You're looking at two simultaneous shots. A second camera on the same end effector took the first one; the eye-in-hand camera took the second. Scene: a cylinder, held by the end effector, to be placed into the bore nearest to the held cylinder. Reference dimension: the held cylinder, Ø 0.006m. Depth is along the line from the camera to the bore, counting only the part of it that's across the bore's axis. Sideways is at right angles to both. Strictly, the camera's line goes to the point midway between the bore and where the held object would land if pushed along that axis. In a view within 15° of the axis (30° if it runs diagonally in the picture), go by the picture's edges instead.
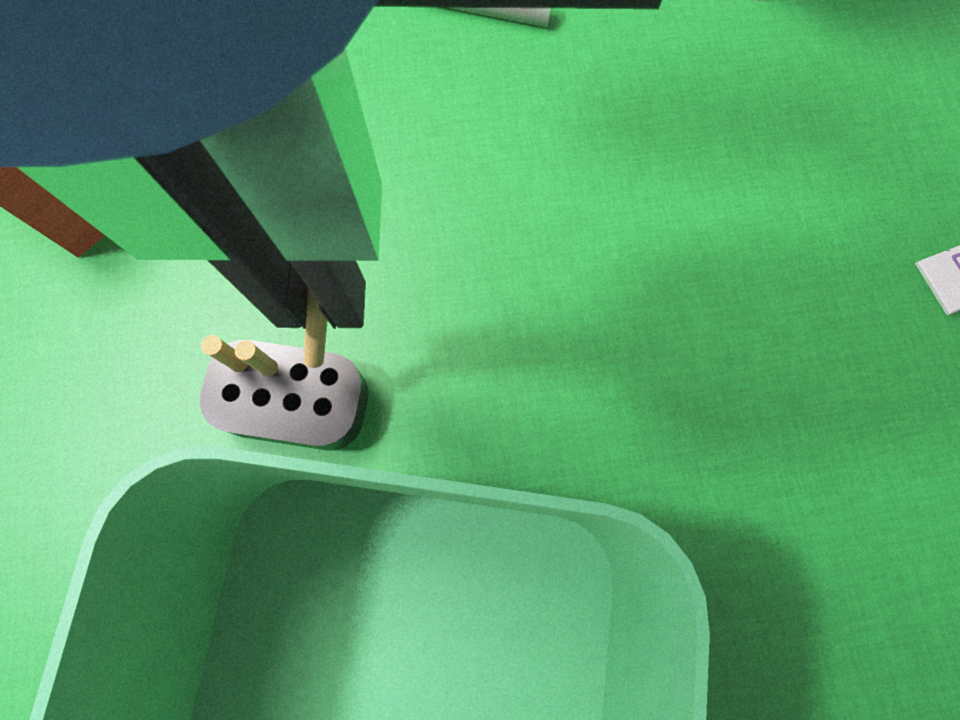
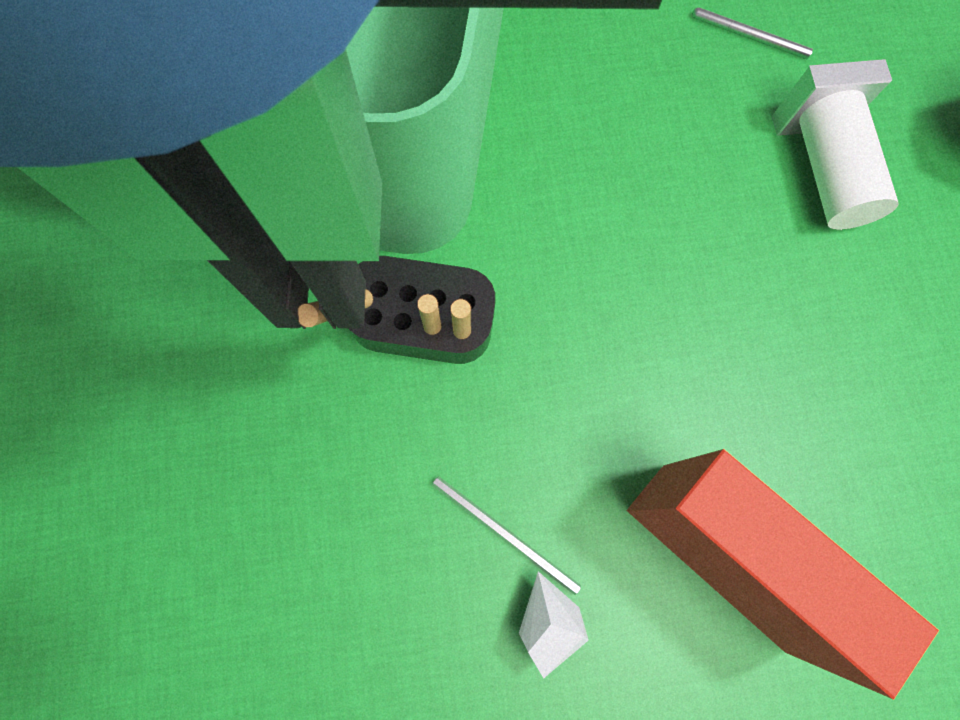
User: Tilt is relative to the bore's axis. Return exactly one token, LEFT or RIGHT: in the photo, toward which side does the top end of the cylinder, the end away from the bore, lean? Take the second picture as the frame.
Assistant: LEFT

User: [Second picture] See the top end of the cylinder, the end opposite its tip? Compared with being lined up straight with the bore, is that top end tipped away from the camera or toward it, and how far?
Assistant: Toward the camera, 19 degrees.
